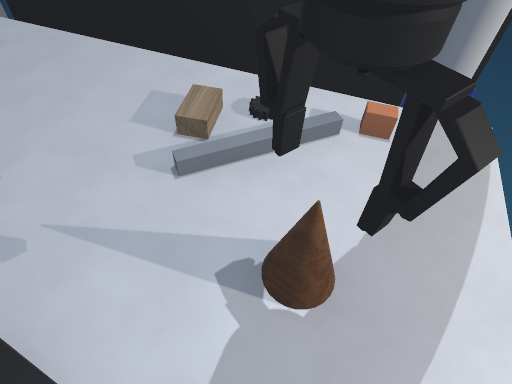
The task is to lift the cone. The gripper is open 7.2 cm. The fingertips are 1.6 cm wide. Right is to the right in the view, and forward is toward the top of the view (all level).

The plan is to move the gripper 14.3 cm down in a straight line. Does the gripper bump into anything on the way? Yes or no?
Yes
